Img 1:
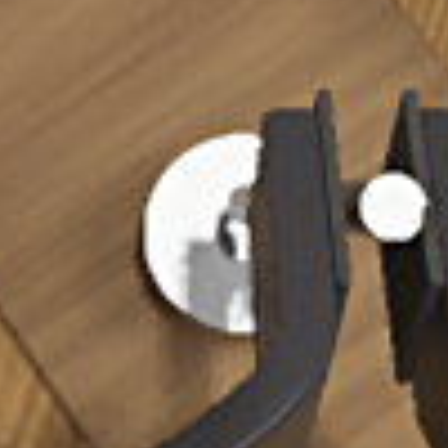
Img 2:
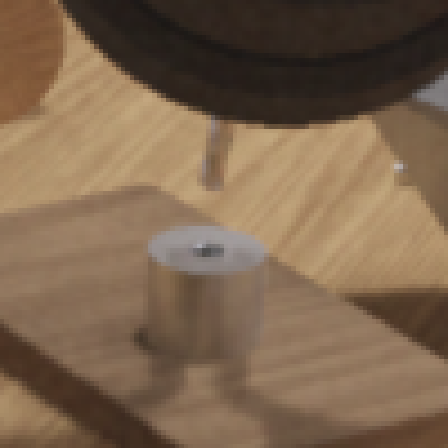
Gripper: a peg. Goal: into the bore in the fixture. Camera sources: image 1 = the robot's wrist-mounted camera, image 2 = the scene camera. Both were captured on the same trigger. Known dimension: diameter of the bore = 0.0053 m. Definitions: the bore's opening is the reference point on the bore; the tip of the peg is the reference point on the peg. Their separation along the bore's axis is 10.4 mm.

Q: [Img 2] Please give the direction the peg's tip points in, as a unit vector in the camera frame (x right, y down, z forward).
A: [-0.21, 0.85, 0.49]
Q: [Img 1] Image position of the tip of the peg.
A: (246, 204)
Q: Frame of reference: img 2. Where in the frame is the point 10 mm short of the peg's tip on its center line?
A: (221, 130)
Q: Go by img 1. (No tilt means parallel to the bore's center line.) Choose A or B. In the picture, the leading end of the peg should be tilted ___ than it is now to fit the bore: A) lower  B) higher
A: A
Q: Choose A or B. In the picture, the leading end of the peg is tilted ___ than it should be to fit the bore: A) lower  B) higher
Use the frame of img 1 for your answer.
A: B
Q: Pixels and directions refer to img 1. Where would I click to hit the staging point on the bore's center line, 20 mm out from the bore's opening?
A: (249, 230)
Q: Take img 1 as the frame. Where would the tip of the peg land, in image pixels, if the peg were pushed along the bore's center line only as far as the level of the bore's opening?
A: (243, 207)
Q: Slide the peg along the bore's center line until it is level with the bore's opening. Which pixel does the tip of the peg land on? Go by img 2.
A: (207, 243)
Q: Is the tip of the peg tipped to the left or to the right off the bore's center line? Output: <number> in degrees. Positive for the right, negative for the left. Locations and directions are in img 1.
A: -9
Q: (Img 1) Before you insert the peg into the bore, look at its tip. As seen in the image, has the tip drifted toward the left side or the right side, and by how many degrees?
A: The left side, 9 degrees
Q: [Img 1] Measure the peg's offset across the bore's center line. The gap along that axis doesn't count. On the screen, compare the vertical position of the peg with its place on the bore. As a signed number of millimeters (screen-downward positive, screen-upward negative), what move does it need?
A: +2.6 mm
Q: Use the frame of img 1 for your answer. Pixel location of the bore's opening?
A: (243, 233)
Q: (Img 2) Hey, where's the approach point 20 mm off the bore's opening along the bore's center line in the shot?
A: (211, 136)
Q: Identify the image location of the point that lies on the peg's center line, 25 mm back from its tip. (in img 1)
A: (301, 205)
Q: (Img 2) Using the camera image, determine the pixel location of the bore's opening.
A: (207, 249)
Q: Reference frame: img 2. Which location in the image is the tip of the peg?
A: (210, 185)
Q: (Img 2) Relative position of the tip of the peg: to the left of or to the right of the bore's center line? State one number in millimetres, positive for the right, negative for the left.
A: 0.0
